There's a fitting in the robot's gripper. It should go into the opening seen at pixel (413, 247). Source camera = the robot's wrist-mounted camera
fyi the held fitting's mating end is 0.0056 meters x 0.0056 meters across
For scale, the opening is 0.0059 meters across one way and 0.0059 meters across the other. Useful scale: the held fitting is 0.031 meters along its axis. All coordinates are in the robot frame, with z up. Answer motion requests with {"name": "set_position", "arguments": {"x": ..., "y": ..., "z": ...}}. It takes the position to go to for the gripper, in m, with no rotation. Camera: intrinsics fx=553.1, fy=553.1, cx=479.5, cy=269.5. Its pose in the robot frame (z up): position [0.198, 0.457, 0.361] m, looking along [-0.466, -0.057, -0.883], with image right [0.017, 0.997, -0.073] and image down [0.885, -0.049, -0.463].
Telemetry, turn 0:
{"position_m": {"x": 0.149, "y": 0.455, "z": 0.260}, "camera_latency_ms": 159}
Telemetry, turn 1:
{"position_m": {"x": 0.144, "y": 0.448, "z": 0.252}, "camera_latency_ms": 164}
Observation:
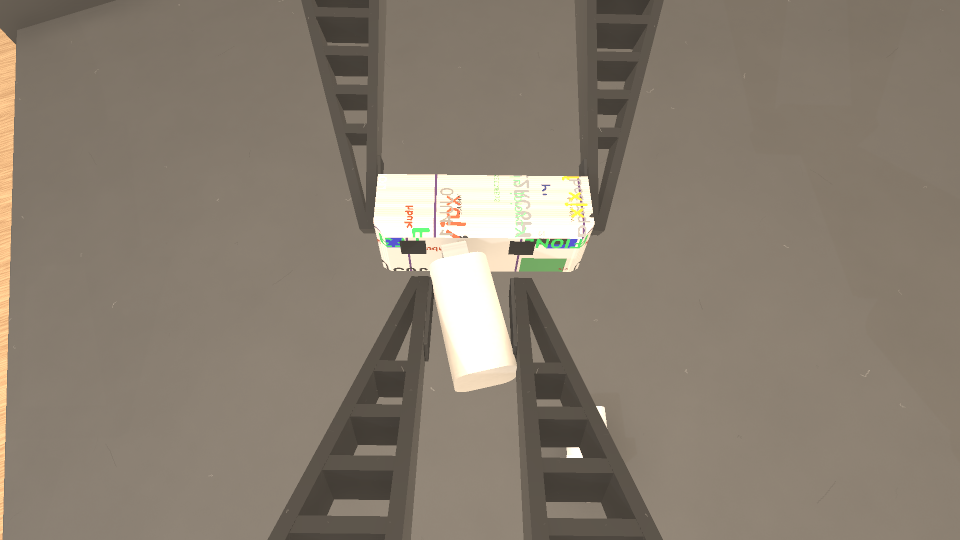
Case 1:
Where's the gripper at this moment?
{"x": 0.144, "y": 0.448, "z": 0.252}

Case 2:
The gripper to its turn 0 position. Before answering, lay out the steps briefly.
Now at {"x": 0.144, "y": 0.448, "z": 0.252}
Move by {"x": 0.005, "y": 0.007, "z": 0.008}
x: 0.144 + 0.005 = 0.149
y: 0.448 + 0.007 = 0.455
z: 0.252 + 0.008 = 0.260
Answer: {"name": "set_position", "arguments": {"x": 0.149, "y": 0.455, "z": 0.260}}

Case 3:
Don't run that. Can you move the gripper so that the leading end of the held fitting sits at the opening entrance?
{"name": "set_position", "arguments": {"x": 0.142, "y": 0.438, "z": 0.250}}
